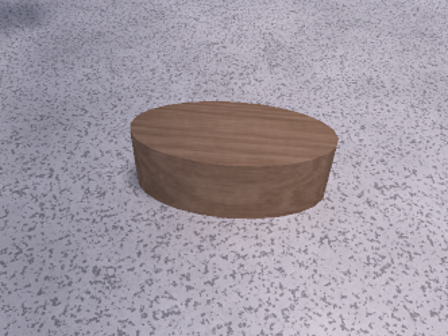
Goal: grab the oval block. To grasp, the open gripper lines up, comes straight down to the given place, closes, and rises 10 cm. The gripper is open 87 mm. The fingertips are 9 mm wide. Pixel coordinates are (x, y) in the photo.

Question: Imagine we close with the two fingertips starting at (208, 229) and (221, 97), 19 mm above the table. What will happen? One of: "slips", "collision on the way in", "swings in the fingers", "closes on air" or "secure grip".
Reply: secure grip
